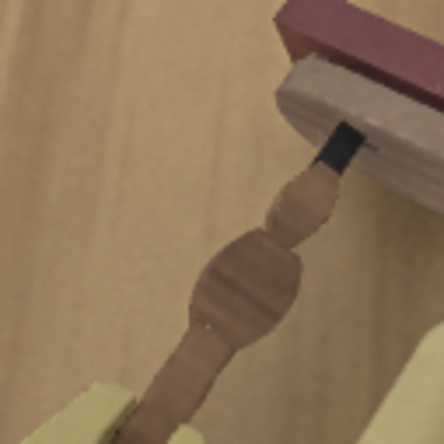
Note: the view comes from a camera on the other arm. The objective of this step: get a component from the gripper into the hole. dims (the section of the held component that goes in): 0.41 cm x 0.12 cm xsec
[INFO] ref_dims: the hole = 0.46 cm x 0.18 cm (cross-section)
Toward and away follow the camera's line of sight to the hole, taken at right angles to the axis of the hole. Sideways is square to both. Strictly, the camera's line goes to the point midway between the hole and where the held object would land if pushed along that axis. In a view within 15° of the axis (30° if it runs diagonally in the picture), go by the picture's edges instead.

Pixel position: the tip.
(353, 129)

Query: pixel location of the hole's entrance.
(368, 145)

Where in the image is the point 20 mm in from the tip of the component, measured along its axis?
(265, 260)

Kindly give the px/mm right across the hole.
7.4

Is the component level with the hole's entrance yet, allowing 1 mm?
Yes

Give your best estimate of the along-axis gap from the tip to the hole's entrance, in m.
0.0002 m

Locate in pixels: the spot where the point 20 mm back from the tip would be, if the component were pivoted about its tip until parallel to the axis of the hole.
(265, 262)

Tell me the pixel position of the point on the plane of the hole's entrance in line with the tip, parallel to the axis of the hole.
(354, 127)

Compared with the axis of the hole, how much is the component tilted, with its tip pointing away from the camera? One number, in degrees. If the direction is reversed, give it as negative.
3

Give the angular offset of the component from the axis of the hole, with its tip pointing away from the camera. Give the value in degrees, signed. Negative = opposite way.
3

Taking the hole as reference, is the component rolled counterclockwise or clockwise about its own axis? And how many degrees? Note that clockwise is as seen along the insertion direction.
Can't tell exactly from this view: somewhere between 49 degrees clockwise and 5 degrees counterclockwise. A closer look or another angle would help.

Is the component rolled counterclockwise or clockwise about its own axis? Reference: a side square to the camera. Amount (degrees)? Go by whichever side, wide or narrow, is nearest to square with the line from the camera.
Unclear from this view: probably between 56 degrees clockwise and 2 degrees clockwise. I'd look again from closer, or from another side.
